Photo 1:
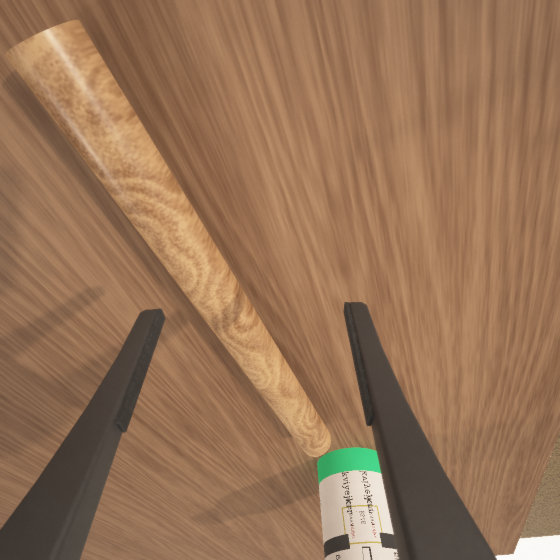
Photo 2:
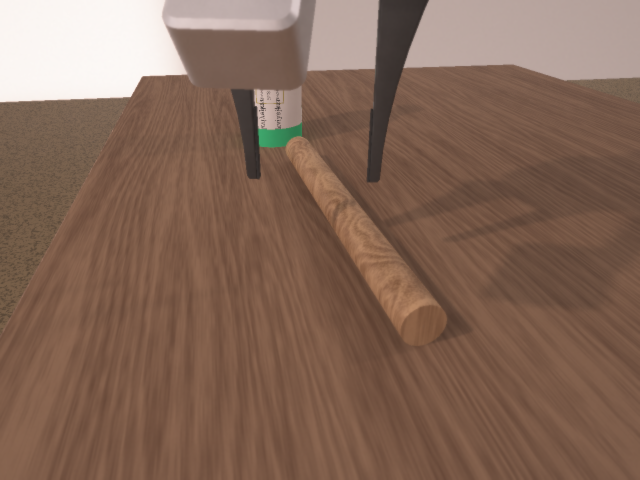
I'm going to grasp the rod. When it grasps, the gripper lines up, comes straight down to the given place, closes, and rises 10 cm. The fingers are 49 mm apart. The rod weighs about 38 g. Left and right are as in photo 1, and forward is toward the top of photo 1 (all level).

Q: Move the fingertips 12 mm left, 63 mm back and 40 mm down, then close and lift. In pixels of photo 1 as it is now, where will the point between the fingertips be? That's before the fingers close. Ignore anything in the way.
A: (239, 346)

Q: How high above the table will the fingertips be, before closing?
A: 4 mm

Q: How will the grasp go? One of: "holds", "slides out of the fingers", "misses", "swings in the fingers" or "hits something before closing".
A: holds

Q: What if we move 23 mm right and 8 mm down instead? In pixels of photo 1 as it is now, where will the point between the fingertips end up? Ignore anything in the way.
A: (334, 289)

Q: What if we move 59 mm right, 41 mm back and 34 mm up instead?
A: (469, 504)

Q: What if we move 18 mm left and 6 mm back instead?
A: (191, 326)

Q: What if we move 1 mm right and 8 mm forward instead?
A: (253, 288)

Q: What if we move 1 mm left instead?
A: (249, 309)

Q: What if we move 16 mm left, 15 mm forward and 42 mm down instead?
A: (210, 191)
